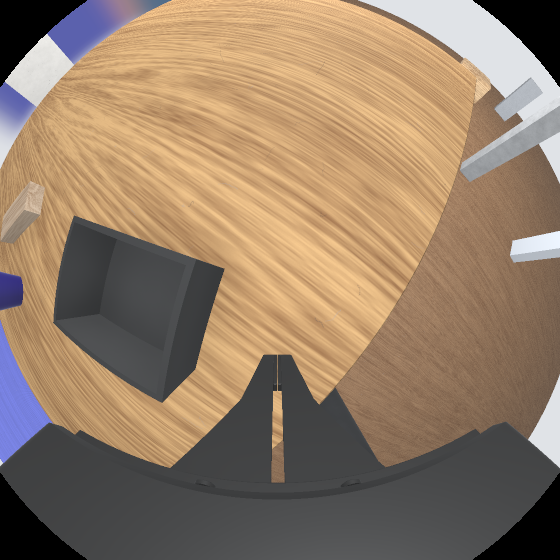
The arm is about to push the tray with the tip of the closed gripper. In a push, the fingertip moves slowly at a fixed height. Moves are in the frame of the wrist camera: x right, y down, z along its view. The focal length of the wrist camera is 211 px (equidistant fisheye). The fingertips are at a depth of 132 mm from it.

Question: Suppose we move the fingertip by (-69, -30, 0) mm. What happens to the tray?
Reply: It slides along with almost no turn.
